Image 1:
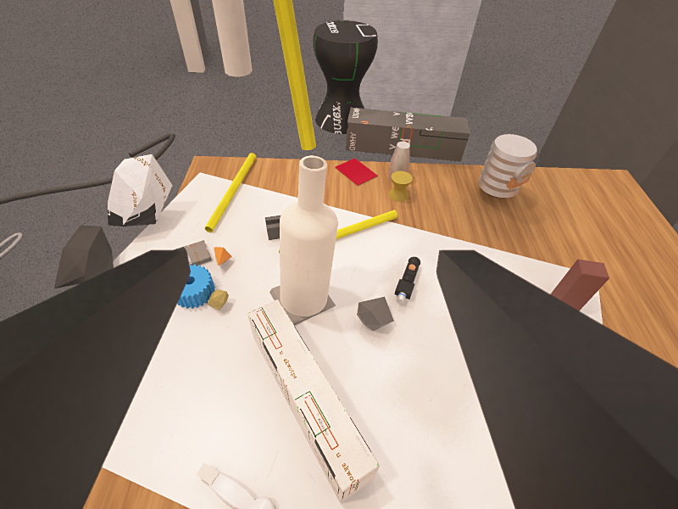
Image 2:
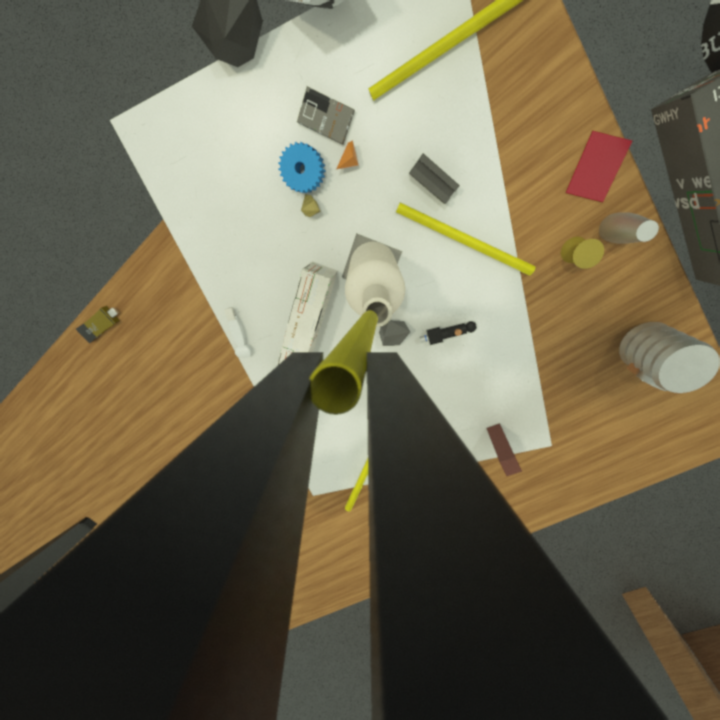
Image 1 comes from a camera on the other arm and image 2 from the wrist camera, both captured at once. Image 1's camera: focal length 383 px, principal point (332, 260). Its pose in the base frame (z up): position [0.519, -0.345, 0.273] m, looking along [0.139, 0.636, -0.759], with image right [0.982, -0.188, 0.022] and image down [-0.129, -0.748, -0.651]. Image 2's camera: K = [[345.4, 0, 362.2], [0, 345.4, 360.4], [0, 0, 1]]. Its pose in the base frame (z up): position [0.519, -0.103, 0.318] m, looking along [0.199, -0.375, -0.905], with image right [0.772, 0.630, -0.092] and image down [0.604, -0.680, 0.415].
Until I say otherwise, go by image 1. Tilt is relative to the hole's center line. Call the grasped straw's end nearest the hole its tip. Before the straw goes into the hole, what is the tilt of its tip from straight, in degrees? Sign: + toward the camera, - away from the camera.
+7°

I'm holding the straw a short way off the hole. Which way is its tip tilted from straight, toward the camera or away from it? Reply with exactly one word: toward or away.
toward

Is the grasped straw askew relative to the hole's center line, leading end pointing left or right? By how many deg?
right, 13 deg

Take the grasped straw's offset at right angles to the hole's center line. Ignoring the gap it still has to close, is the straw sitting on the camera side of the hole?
Yes

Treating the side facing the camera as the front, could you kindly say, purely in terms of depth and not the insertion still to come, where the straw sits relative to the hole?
In front of it

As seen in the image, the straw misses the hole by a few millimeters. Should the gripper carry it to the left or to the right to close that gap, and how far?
To the right, 3.3 mm
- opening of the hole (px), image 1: (313, 163)
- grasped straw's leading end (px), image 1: (308, 146)
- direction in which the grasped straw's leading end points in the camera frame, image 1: [0.13, 0.76, 0.64]
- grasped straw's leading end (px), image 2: (369, 318)
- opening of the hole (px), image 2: (377, 312)
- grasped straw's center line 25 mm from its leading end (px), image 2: (367, 323)
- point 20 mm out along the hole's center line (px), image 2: (378, 325)
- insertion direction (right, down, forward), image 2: [0.01, -0.44, 0.90]
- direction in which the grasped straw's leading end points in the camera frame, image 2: [0.06, -0.21, 0.98]
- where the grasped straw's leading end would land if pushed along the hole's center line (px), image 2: (369, 311)
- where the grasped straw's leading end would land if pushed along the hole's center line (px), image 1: (307, 165)
